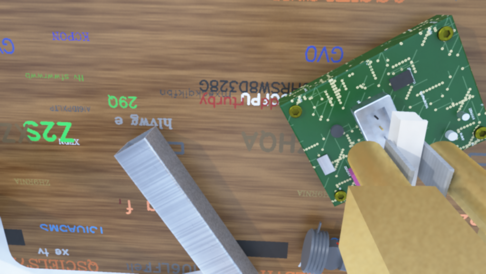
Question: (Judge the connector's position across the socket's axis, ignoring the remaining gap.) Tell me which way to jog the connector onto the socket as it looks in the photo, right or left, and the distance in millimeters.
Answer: Right, 1.2 millimeters
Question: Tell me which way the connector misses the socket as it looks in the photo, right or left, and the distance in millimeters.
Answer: Left, 1.2 millimeters
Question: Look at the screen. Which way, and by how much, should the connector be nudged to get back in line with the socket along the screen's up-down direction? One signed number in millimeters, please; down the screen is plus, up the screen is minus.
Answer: +3.0 mm
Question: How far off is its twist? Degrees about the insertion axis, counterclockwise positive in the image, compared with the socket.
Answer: -30
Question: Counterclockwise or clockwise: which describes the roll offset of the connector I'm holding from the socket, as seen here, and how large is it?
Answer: Clockwise, 30°.
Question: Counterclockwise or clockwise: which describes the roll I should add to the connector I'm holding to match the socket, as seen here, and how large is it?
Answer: Counterclockwise, 30°.
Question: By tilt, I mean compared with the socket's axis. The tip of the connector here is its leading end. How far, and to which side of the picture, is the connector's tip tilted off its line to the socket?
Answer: 8° to the right
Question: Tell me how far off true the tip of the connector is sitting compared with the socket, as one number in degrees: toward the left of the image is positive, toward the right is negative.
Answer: -8°
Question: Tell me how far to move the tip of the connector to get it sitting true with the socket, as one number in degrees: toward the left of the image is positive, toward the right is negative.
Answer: 8°
